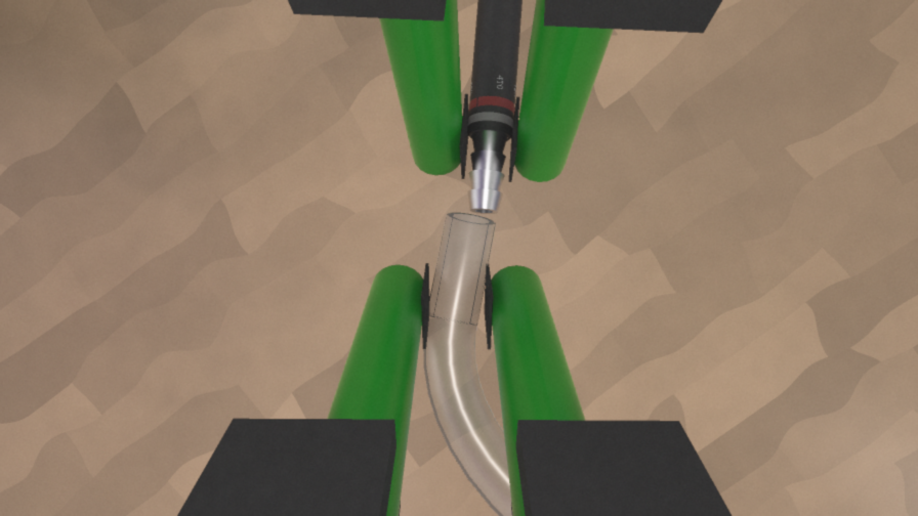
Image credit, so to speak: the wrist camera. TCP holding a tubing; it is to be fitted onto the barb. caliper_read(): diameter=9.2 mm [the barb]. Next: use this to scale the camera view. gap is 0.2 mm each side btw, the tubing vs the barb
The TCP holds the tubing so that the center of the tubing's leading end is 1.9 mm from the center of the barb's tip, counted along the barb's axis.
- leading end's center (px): (471, 218)
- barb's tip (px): (483, 211)
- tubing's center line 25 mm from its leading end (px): (453, 314)
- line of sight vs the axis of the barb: 79°
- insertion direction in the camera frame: [0.08, -0.99, 0.10]
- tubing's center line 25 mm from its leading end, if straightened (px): (463, 315)
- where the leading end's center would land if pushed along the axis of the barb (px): (471, 211)
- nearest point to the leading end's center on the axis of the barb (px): (483, 218)
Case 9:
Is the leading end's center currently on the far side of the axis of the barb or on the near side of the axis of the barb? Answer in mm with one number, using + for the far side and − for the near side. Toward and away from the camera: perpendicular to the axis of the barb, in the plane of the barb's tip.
1
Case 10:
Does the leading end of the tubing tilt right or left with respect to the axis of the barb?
right
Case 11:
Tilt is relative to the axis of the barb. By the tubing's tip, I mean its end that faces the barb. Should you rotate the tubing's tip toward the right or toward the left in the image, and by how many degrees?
Toward the left, 6°
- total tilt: 6°
